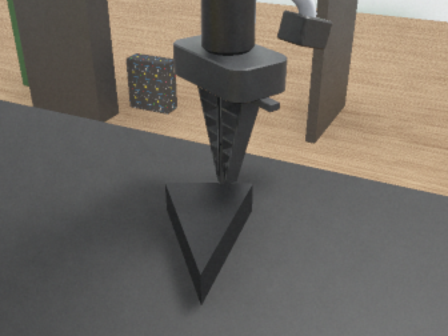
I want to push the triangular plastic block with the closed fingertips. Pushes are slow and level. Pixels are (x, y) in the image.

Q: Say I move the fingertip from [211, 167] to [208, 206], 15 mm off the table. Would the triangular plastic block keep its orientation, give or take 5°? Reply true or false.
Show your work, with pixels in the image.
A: In the image, it goes mostly down.
The center of mass is at [206, 223].
The push's line passes through the center of mass.
Pushing down, through the center of mass, slides it with almost no turn.
Answer: true
